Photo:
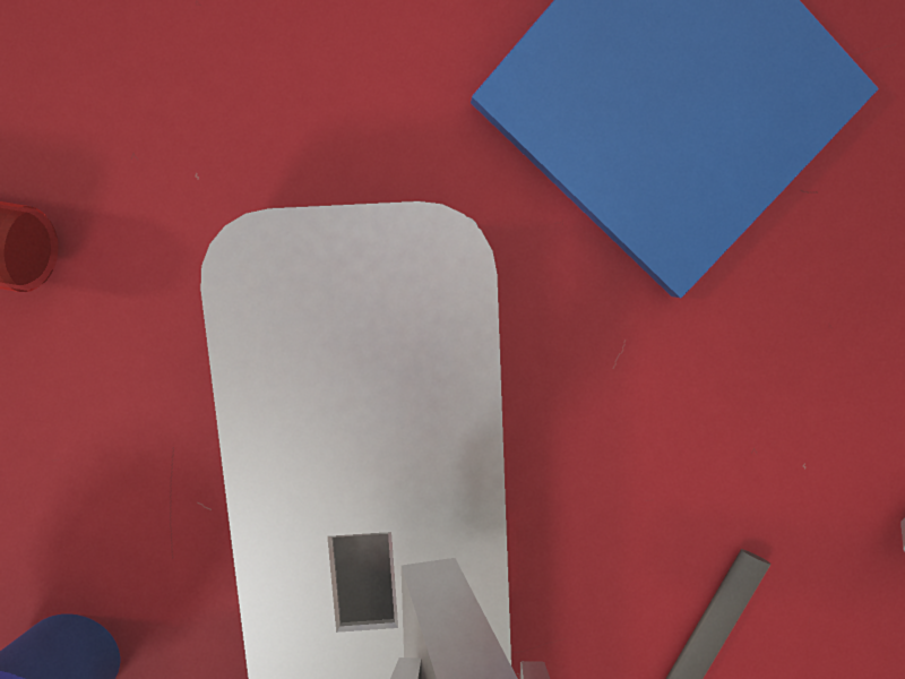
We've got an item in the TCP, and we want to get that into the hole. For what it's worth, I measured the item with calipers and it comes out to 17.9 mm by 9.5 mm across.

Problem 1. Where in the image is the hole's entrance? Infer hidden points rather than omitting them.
(363, 582)
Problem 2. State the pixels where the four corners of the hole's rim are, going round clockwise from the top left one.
(331, 539), (387, 535), (394, 624), (339, 628)
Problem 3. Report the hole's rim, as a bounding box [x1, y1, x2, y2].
[331, 535, 394, 628]
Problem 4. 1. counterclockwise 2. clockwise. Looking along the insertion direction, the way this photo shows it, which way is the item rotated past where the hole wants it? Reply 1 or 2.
2
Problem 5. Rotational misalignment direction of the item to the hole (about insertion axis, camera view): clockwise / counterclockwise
clockwise
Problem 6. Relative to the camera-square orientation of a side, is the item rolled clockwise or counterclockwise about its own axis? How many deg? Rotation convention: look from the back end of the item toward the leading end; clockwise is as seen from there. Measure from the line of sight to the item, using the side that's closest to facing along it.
17 degrees clockwise
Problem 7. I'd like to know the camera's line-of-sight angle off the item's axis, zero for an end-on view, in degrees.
33
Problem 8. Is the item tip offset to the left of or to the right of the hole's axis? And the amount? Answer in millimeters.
12.5 mm right
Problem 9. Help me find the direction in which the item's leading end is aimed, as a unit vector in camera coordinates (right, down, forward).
[-0.24, -0.11, 0.96]
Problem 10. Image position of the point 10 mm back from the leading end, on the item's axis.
(440, 641)
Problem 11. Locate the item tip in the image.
(428, 606)
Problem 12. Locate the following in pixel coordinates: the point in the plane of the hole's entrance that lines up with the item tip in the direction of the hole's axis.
(428, 560)
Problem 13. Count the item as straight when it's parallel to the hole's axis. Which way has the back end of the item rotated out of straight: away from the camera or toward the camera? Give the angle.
Toward the camera, 4°
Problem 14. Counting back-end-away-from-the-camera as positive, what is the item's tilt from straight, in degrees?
-4 degrees
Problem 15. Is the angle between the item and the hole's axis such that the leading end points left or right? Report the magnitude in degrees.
11 degrees left
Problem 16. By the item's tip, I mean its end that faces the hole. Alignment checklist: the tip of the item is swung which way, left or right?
left
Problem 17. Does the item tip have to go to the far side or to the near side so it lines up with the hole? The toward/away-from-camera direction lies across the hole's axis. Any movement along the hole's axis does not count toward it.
far side
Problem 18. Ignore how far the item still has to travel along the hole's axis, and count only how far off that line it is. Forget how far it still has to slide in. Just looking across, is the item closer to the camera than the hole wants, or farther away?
closer
